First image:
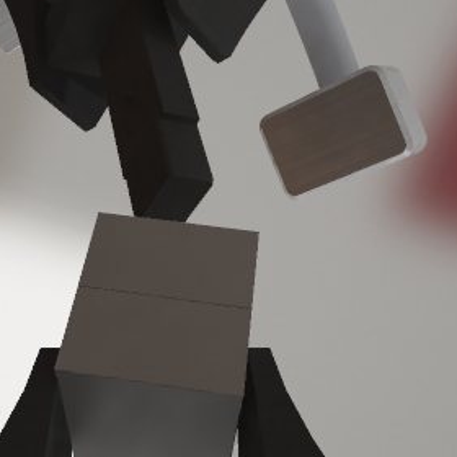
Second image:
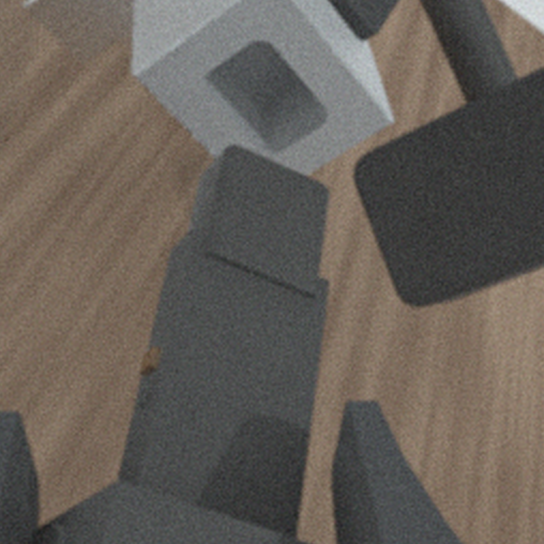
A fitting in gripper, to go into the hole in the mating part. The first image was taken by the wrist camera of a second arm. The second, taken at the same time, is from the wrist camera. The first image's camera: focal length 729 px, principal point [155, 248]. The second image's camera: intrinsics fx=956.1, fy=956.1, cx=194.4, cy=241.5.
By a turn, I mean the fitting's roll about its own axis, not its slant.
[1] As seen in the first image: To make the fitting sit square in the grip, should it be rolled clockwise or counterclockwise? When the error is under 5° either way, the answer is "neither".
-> clockwise

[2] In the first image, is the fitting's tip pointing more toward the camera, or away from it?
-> toward

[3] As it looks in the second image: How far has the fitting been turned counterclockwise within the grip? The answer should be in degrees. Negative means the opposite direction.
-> -25
